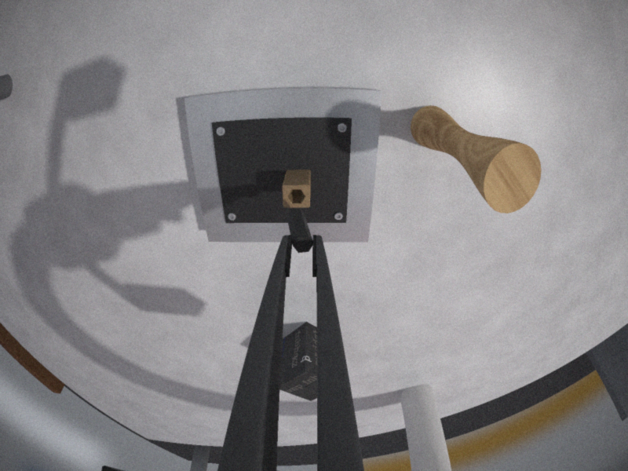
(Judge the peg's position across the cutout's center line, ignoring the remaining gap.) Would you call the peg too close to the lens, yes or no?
No
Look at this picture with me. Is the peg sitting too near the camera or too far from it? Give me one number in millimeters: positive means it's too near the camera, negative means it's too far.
-5.3 mm
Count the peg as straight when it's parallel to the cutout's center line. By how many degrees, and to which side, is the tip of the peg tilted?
10° to the left
